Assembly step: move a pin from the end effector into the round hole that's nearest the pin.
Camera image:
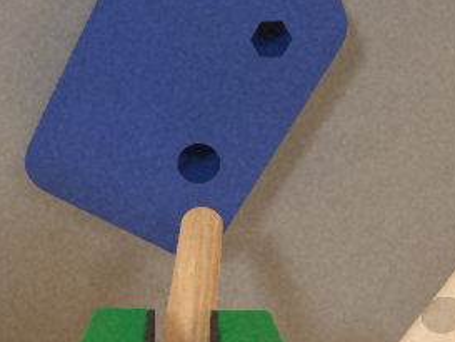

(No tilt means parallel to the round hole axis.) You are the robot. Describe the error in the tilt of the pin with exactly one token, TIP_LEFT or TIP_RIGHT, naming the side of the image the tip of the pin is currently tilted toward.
TIP_RIGHT

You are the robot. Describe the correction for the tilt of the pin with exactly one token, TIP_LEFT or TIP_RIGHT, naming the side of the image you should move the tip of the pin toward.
TIP_LEFT

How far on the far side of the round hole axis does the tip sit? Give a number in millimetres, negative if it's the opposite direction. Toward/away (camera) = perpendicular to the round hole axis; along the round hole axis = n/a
2.2

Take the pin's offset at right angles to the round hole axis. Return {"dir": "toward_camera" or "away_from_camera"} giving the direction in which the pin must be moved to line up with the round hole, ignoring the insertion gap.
{"dir": "toward_camera"}

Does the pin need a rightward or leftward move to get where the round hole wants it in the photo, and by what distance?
Leftward, 1.3 mm

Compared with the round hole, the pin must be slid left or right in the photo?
Left

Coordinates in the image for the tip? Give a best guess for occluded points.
(202, 223)

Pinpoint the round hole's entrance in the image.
(198, 163)

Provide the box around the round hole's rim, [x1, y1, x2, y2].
[177, 143, 220, 183]

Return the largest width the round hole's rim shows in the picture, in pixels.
43 px

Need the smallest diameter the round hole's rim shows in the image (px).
40 px

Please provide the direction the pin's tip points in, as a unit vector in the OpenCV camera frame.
[0.09, -0.52, 0.85]

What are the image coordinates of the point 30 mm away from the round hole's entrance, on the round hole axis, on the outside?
(195, 228)

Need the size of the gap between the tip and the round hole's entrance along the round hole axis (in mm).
23.6 mm

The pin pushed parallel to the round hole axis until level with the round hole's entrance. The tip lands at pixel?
(204, 173)

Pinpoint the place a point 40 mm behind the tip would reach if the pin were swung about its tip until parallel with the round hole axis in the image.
(197, 338)
